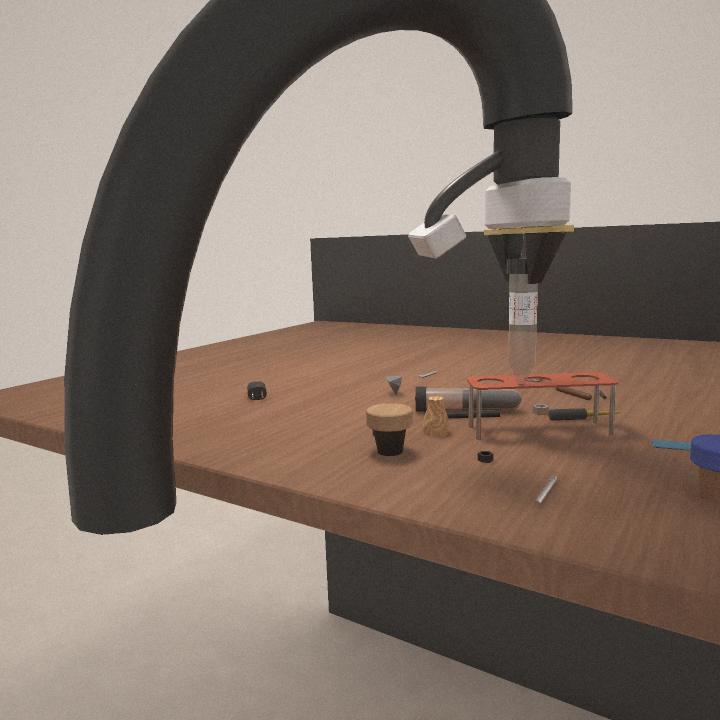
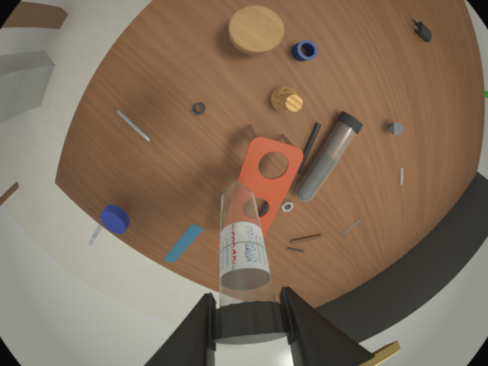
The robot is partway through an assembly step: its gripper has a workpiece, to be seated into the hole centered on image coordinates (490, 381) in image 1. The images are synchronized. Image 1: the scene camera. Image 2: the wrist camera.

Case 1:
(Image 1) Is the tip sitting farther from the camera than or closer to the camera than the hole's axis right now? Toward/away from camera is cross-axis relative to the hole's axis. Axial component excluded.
closer
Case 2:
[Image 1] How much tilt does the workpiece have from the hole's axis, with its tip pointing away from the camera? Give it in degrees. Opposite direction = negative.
-1
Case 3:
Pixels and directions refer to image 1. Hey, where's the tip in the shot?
(521, 384)
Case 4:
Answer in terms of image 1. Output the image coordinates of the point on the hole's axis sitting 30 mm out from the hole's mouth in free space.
(490, 353)
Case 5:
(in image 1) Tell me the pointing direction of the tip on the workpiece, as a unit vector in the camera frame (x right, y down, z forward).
[0.03, 0.98, 0.19]
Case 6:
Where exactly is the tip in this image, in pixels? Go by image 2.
(236, 183)
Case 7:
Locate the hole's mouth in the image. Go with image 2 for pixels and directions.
(273, 165)
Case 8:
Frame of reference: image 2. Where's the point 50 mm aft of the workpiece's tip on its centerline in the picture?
(240, 223)
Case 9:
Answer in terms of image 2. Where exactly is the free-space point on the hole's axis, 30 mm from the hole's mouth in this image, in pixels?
(282, 183)
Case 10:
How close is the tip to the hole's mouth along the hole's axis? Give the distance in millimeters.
1.9 mm
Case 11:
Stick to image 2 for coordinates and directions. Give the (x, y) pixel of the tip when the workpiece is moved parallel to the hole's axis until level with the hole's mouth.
(236, 182)
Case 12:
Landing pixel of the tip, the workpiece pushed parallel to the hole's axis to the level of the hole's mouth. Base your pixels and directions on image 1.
(521, 386)
